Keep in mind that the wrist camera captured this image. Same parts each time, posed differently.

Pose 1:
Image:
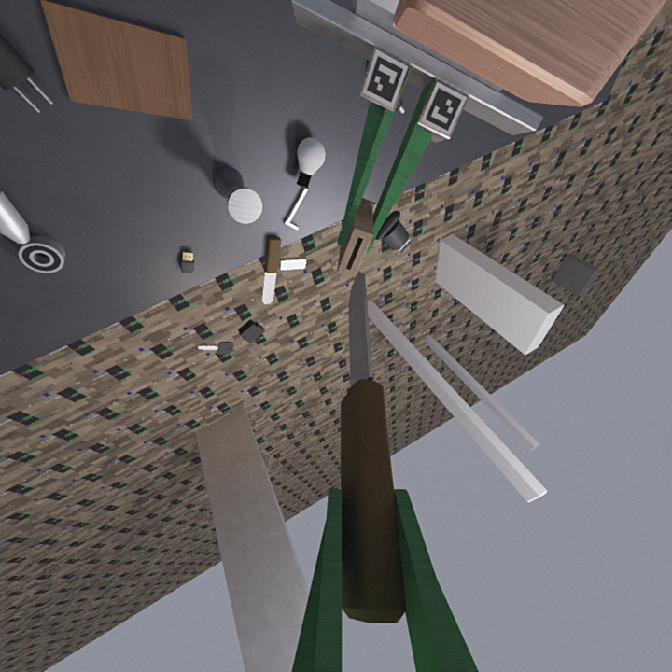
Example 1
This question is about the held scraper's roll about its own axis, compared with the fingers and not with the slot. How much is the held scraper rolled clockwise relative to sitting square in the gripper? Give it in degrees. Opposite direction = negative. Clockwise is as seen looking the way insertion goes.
18

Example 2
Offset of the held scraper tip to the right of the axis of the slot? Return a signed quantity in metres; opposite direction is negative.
0.0015
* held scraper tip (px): (355, 278)
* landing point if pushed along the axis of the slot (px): (357, 251)
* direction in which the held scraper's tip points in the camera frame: [0.01, -0.77, 0.64]

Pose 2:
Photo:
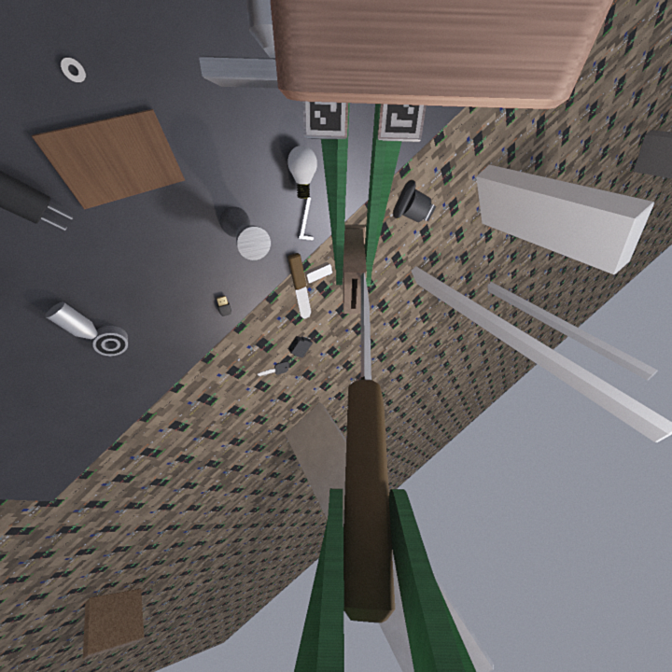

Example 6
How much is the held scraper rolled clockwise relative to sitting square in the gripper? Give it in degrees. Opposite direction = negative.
-12

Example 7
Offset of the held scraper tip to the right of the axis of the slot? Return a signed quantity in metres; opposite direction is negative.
0.0057
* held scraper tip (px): (365, 280)
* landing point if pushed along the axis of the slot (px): (365, 279)
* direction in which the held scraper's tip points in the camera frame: [0.05, -0.76, 0.64]

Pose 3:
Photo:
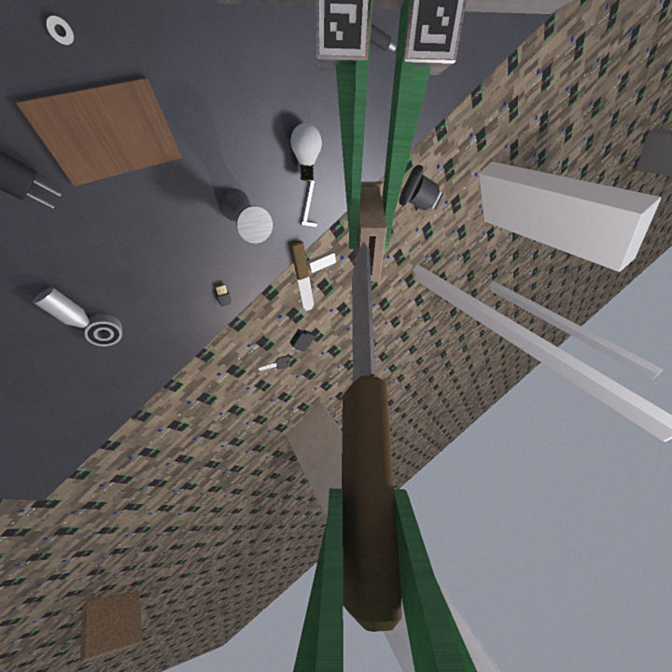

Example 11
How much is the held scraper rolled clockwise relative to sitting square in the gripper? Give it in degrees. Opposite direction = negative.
15

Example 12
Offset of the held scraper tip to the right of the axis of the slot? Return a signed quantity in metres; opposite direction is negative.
-0.0045
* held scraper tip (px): (359, 250)
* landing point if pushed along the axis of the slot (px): (359, 249)
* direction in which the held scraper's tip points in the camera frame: [0.02, -0.87, 0.49]

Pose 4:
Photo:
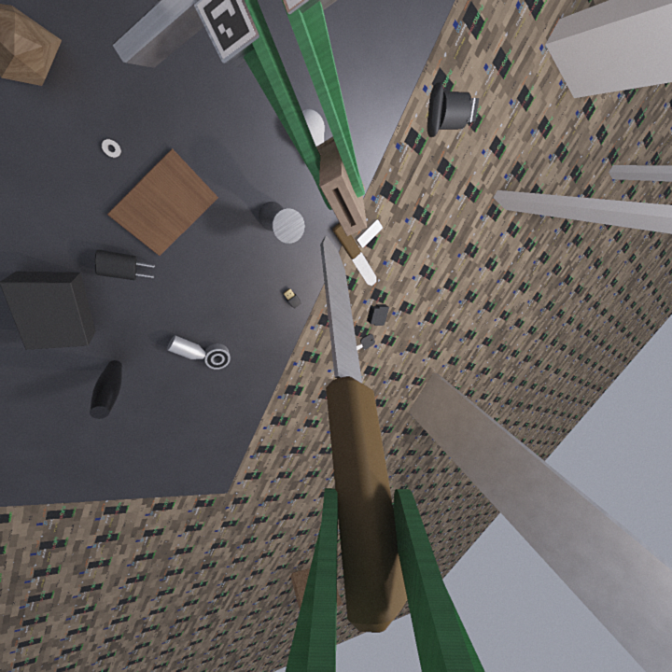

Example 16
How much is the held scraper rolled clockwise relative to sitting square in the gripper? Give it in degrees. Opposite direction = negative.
-28

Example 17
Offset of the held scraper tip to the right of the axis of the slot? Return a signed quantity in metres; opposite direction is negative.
-0.0062
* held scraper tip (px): (331, 243)
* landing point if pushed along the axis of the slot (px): (331, 212)
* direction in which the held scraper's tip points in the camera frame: [-0.11, -0.89, 0.44]

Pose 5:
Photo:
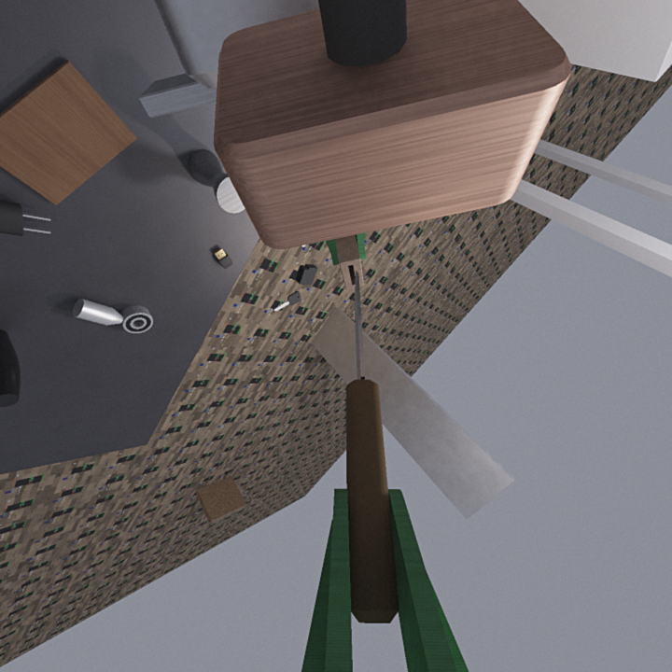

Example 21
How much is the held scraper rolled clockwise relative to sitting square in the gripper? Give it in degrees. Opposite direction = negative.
0
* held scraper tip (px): (355, 278)
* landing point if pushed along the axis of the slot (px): (351, 258)
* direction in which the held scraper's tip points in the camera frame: [0.01, -0.77, 0.64]

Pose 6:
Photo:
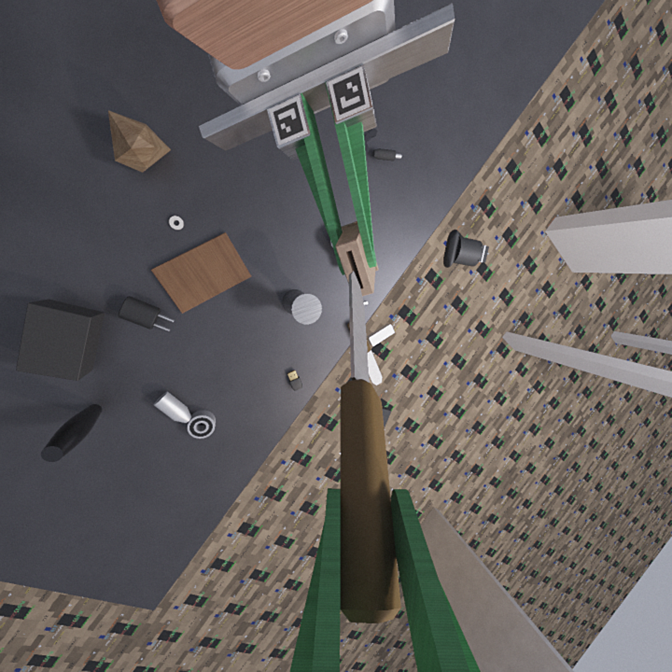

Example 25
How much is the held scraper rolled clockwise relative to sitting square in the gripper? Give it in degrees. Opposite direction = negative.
-21

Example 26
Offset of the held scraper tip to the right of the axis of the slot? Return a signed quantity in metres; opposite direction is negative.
0.0013
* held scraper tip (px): (356, 278)
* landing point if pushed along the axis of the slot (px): (356, 275)
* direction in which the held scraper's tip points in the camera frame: [0.01, -0.77, 0.64]

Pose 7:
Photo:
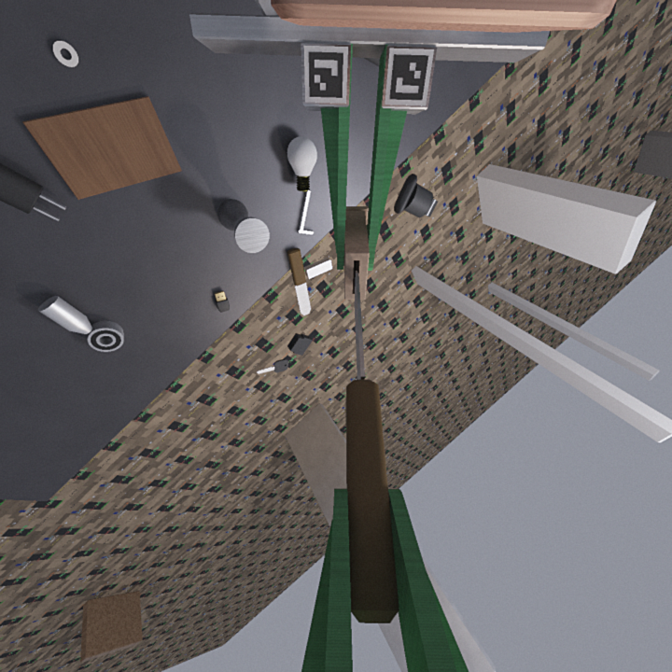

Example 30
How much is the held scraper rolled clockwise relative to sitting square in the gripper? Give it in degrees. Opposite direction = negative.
0

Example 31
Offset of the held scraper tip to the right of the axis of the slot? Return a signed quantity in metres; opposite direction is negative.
0.0000
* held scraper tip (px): (355, 278)
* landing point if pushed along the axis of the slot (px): (355, 278)
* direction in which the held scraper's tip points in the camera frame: [0.01, -0.77, 0.64]

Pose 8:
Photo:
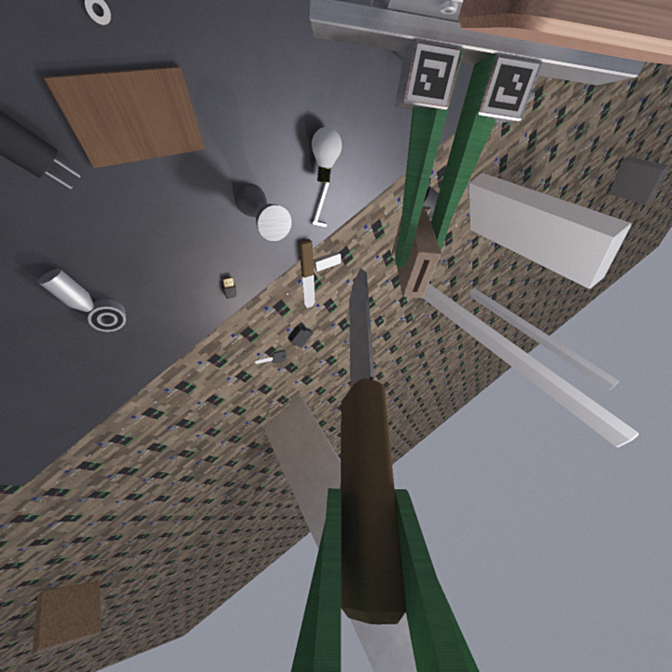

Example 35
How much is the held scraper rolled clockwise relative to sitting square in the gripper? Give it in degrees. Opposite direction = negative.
19

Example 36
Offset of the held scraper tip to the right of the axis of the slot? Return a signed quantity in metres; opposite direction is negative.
-0.0292
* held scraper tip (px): (357, 276)
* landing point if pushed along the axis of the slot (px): (356, 270)
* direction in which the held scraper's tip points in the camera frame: [0.02, -0.78, 0.62]
